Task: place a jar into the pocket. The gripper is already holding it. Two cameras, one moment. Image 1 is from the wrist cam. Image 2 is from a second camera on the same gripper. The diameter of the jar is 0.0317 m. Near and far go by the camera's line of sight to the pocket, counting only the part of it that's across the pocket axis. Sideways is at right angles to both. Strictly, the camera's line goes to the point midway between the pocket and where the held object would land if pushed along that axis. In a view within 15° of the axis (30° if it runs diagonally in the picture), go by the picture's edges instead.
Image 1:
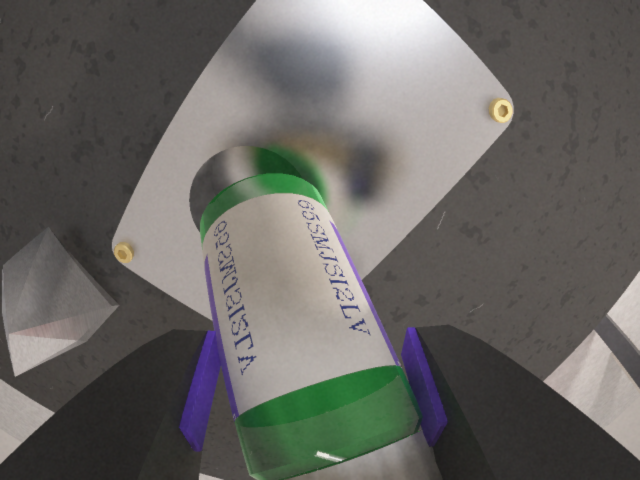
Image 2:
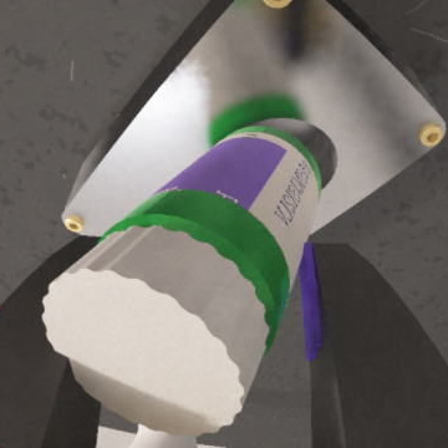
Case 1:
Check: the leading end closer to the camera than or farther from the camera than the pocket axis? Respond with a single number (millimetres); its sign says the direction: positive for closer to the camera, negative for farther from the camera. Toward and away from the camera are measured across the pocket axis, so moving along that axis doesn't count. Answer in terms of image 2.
1.1
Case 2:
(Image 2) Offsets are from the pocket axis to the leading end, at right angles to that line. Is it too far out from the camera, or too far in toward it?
Too far in toward the camera, 1.1 mm.
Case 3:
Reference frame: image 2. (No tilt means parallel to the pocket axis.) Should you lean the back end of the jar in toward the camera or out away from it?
away
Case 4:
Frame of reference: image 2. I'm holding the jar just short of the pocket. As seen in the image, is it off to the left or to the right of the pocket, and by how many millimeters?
To the left, 4.5 mm
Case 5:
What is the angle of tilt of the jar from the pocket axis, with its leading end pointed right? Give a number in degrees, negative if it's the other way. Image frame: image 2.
13.9
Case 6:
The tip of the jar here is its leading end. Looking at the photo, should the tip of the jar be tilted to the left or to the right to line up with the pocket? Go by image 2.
To the left.
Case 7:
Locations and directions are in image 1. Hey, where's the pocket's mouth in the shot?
(248, 207)
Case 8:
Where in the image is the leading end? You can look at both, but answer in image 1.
(261, 218)
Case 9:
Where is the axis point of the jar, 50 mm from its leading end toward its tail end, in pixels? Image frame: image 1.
(326, 418)
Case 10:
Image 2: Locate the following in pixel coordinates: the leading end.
(264, 181)
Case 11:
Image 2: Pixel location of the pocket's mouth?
(279, 166)
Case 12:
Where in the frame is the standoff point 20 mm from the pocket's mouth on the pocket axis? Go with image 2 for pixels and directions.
(283, 220)
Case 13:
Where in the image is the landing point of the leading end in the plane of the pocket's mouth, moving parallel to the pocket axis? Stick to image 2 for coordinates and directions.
(263, 164)
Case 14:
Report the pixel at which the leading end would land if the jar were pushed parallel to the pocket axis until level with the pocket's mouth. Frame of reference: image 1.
(264, 208)
